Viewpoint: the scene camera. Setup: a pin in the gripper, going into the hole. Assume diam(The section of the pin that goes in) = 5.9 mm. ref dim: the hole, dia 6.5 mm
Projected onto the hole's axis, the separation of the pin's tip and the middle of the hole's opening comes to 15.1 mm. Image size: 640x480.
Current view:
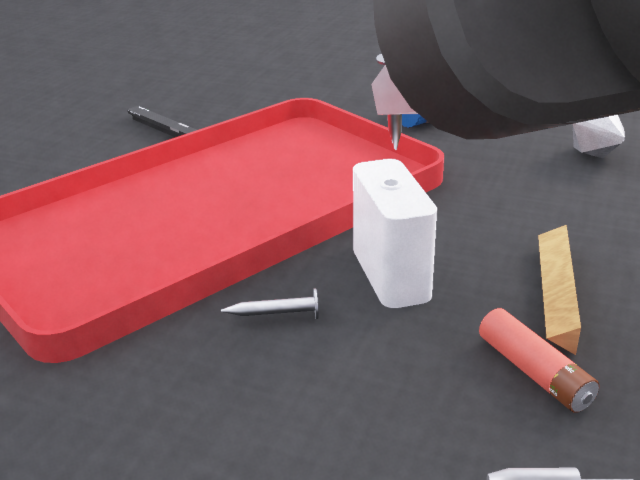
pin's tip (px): (395, 149)
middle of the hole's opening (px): (391, 182)
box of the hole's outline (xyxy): [383, 179, 398, 186]
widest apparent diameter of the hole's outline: 15 px
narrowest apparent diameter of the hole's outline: 7 px
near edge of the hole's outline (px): (391, 186)
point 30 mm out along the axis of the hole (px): (392, 118)
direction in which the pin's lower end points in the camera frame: [0.08, 0.84, 0.54]
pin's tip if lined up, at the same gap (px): (391, 151)
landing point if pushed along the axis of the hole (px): (395, 180)

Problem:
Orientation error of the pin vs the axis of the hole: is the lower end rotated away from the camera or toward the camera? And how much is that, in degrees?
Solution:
away, 1°

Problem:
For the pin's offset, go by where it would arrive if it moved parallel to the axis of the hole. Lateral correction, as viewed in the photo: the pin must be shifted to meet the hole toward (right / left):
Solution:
Left

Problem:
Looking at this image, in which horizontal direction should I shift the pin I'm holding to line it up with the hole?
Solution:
To the left.

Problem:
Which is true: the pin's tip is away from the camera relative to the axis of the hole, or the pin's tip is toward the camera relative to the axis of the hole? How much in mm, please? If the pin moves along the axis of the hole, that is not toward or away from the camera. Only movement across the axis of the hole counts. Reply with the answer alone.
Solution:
away, 1.8 mm
